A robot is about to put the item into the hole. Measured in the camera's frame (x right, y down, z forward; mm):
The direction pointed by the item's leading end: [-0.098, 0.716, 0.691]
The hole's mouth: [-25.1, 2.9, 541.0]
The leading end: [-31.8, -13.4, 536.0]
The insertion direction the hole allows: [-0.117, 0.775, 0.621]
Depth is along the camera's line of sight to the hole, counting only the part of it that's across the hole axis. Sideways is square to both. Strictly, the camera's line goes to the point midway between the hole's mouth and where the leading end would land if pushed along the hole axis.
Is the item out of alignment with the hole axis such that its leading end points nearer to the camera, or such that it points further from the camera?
further
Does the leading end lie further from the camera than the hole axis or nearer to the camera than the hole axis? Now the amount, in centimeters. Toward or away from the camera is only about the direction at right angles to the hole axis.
further, 0.6 cm
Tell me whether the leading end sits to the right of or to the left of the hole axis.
left
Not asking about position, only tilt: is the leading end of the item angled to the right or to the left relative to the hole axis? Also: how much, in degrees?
right, 1 degree
